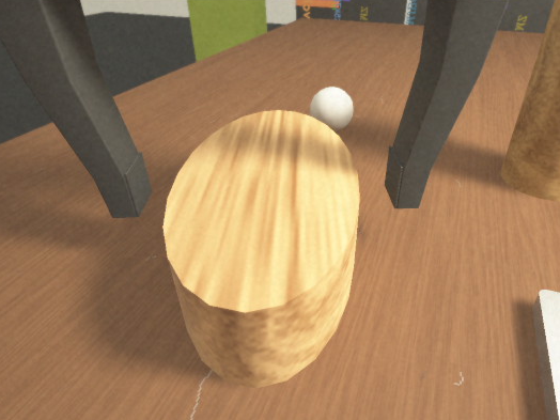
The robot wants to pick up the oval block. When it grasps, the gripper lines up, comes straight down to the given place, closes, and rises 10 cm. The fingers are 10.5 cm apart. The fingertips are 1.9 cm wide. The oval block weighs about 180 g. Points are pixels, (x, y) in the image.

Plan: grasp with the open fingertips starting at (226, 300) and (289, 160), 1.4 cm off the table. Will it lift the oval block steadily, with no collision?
No.
